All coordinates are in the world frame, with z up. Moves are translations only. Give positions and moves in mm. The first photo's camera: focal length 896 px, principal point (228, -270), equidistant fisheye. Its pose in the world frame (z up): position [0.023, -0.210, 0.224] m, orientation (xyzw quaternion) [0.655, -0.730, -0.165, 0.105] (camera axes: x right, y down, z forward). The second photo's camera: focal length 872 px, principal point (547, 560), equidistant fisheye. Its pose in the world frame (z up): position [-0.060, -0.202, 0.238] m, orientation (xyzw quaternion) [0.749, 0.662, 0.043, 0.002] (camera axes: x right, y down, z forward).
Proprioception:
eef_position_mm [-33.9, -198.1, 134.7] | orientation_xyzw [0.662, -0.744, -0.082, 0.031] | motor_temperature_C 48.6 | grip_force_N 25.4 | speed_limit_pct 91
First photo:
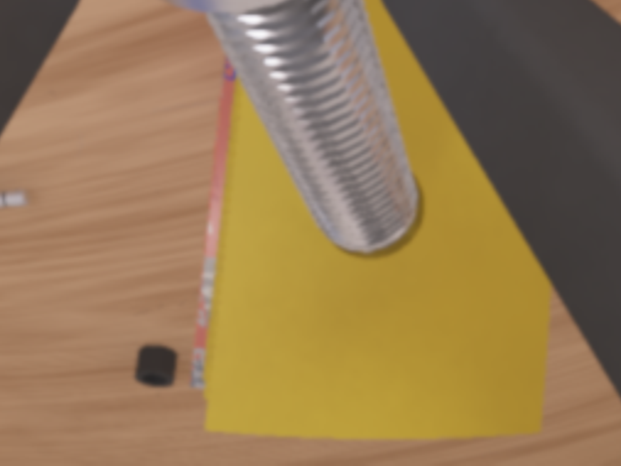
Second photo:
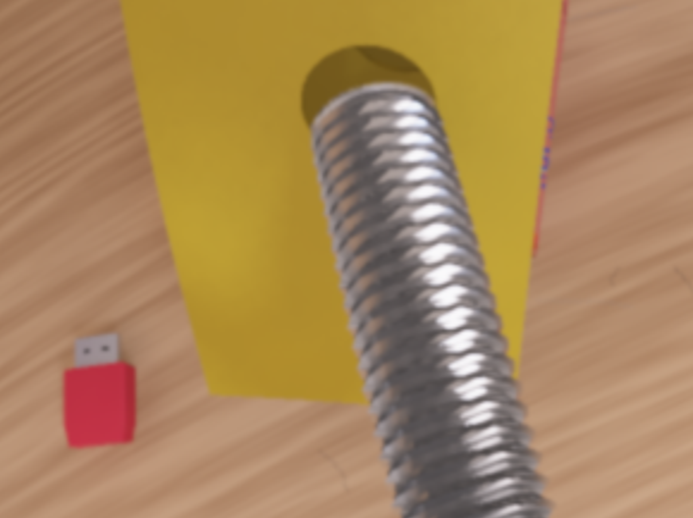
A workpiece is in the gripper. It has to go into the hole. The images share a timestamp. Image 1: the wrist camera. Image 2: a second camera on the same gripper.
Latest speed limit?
91%
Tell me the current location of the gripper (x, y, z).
[-33.9, -198.1, 134.7]
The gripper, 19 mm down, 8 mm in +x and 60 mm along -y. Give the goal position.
[-25.9, -258.1, 115.7]
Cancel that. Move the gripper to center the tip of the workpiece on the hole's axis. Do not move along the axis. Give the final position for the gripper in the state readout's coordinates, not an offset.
[-34.2, -200.2, 134.5]
